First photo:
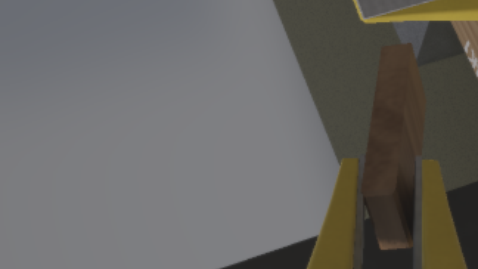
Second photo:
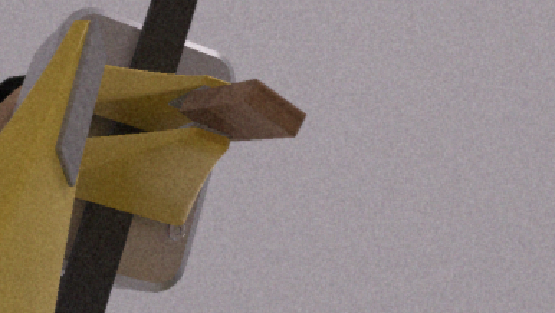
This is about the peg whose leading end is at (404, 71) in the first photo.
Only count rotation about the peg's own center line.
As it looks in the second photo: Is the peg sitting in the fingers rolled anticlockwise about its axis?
No
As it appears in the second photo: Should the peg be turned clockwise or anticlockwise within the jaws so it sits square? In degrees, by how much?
Anticlockwise, 14°
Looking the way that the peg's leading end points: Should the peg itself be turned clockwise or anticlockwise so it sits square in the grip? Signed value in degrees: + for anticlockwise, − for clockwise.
-14
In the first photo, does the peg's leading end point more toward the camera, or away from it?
Away
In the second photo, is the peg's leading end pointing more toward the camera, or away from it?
Toward
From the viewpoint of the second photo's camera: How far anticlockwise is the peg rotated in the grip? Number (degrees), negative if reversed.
-14
